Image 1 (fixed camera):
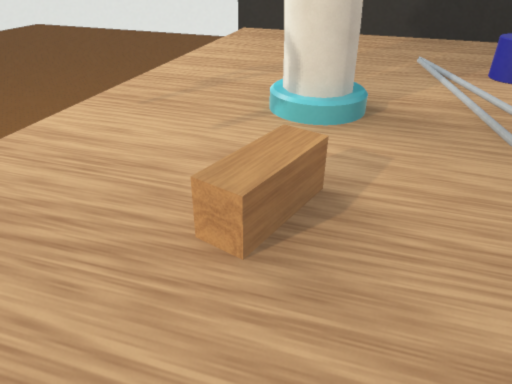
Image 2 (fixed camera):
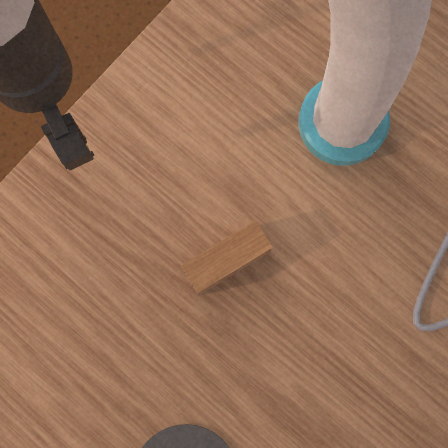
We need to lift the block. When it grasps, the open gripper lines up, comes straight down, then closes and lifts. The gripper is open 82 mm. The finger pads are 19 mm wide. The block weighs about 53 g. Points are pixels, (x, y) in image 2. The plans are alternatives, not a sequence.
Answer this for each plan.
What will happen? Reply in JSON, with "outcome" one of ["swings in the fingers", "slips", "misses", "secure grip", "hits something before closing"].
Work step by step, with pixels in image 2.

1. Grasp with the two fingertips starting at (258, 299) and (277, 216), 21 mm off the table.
Way in: clear.
The fingers overlap it by 14 mm from their tips.
They meet a corner or a slope.
That's too steep for friction to hold.
Answer: {"outcome": "slips"}

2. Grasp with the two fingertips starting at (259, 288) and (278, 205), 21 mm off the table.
Way in: clear.
The fingers overlap it by 15 mm from their tips.
They meet a corner or a slope.
That's too steep for friction to hold.
Answer: {"outcome": "slips"}
